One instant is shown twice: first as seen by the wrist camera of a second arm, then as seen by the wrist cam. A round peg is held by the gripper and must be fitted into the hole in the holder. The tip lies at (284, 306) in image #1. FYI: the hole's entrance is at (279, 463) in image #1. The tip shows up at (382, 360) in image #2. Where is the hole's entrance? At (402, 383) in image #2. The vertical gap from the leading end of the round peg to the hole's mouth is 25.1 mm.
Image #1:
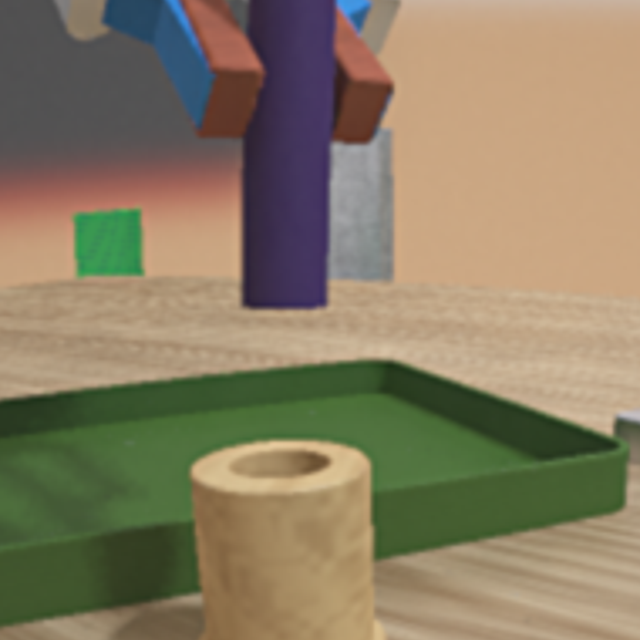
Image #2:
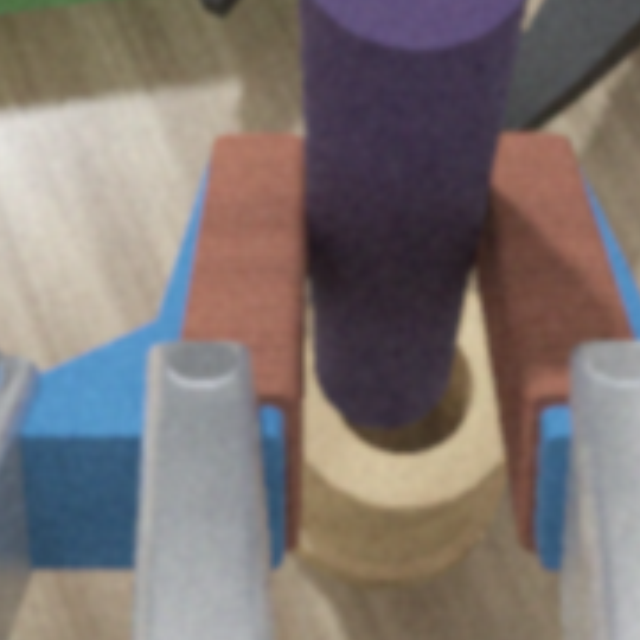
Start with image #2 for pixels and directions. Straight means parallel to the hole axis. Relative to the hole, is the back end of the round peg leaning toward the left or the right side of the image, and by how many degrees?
Toward the left side, 2 degrees
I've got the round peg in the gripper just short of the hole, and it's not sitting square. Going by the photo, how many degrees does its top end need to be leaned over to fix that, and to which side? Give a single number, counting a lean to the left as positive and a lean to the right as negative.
-2°
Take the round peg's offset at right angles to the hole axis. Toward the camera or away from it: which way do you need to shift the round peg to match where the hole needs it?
Away
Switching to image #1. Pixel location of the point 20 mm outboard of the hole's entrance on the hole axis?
(274, 342)
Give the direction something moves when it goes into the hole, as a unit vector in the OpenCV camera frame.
[0.00, 0.96, 0.29]
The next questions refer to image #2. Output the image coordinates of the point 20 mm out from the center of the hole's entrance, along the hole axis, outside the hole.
(415, 329)
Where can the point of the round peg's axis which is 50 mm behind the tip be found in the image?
(399, 156)
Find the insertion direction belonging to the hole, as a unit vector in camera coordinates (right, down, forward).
[-0.04, 0.49, 0.87]
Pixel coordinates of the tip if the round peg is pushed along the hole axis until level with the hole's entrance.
(369, 425)
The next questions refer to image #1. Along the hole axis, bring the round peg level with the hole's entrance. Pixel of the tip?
(289, 452)
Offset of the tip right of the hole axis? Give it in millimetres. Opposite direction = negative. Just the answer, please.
2
